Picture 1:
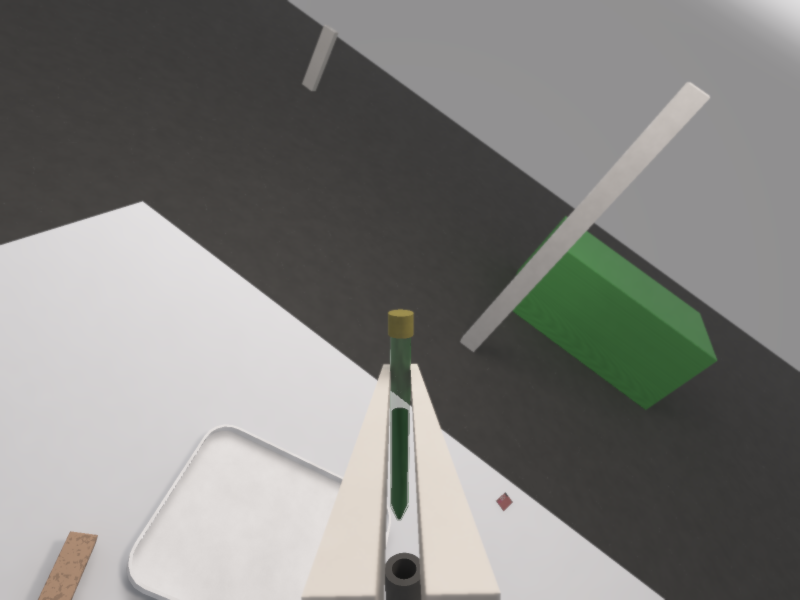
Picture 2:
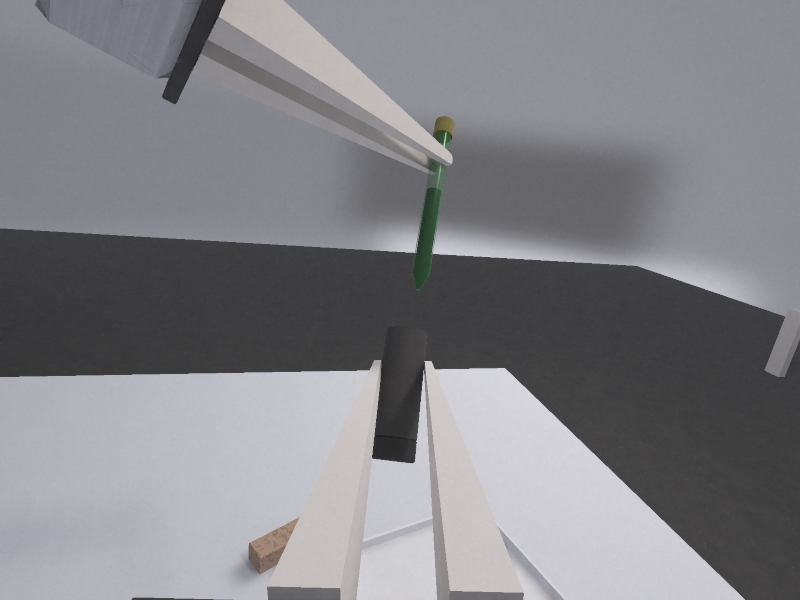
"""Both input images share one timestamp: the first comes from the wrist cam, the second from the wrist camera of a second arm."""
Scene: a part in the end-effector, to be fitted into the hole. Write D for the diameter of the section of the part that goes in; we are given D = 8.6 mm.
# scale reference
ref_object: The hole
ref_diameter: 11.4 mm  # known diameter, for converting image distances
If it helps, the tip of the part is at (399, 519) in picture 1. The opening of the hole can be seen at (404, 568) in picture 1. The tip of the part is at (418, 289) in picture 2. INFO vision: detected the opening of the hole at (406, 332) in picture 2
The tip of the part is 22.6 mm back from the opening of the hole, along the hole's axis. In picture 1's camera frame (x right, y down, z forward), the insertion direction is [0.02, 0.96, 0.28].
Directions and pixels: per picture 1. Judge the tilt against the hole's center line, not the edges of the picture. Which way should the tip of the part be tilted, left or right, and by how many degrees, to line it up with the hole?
Right, 1.7 degrees
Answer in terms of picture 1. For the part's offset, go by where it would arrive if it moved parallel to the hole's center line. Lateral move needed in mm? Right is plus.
1.7 mm
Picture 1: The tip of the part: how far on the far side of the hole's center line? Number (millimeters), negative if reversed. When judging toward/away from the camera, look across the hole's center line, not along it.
5.3
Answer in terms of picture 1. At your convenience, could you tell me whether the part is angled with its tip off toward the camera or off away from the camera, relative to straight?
Toward
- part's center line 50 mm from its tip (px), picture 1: (400, 420)
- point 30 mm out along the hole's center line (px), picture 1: (402, 514)
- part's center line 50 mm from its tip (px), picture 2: (432, 198)
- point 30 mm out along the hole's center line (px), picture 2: (413, 270)
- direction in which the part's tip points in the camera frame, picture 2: [-0.16, 0.92, -0.34]
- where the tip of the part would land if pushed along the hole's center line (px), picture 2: (413, 336)
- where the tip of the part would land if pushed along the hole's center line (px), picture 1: (400, 559)
